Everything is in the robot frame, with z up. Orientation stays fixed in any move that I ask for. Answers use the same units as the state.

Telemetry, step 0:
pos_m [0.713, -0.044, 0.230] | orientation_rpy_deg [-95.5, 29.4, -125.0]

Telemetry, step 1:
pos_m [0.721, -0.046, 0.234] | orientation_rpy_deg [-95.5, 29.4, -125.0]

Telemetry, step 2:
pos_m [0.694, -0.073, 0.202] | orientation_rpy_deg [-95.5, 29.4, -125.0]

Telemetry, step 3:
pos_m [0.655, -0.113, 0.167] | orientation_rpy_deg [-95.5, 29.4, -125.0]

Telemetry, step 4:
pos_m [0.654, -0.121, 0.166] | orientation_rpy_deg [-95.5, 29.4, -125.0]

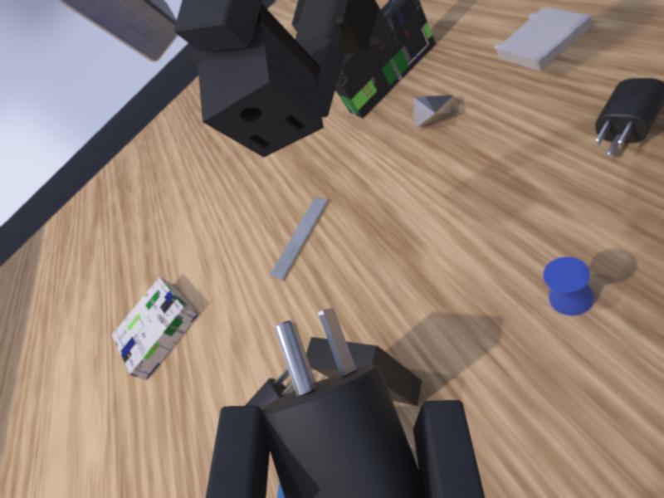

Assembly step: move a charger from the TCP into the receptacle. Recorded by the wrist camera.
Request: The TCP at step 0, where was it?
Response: [0.713, -0.044, 0.230]
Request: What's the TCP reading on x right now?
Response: 0.654 m
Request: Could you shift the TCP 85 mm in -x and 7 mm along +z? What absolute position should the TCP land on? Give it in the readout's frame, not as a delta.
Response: [0.569, -0.121, 0.173]
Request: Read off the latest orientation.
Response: [-95.5, 29.4, -125.0]
